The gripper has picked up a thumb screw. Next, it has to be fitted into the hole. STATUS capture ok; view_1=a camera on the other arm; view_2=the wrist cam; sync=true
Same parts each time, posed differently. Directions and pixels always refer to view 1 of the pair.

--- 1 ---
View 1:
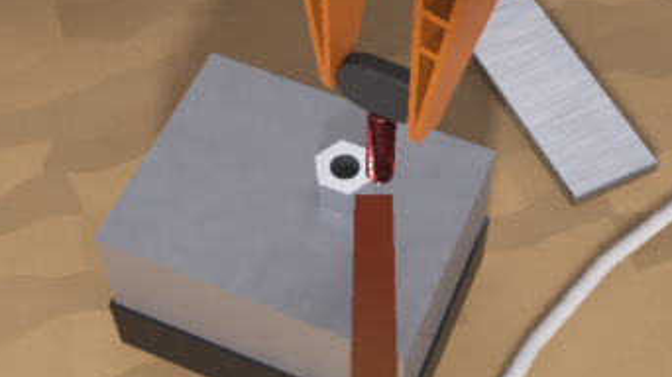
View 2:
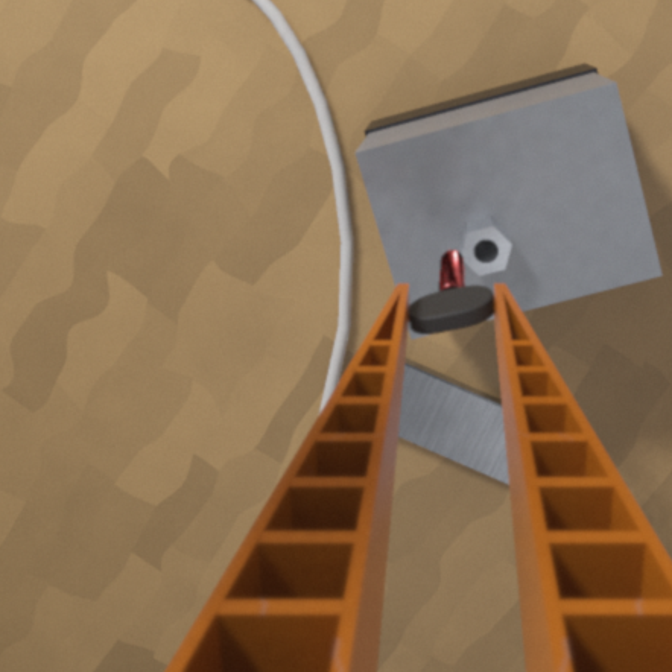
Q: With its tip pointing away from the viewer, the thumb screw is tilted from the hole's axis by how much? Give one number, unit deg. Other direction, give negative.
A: 0

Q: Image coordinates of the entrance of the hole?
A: x=344, y=166

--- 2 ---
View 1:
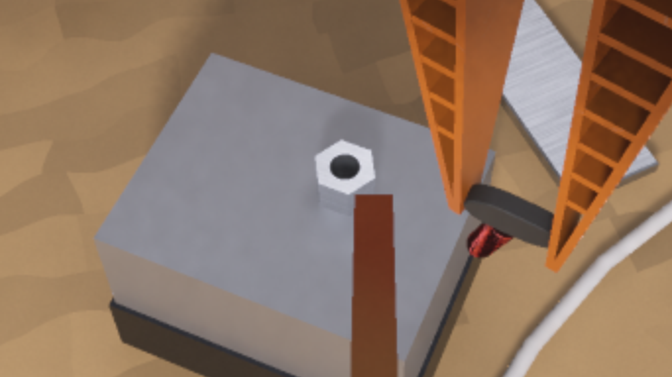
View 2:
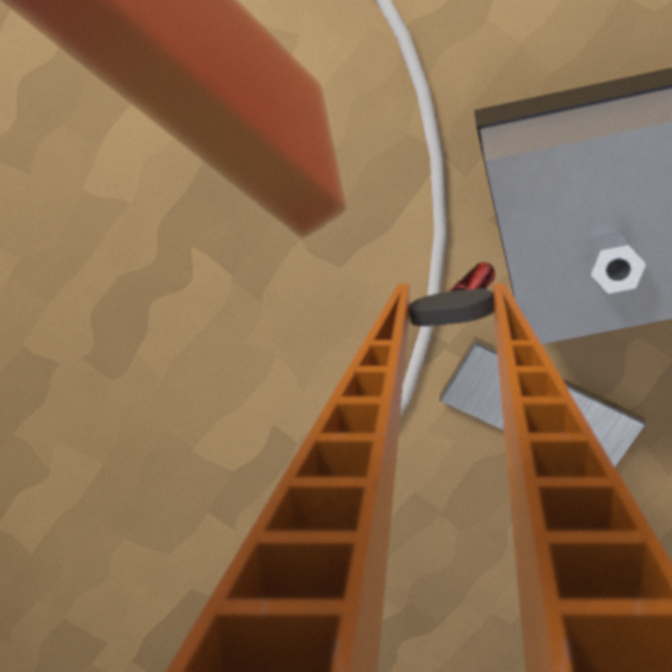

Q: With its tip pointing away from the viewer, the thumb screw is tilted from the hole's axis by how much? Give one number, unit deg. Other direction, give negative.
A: 19

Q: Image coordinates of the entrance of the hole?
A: x=344, y=166
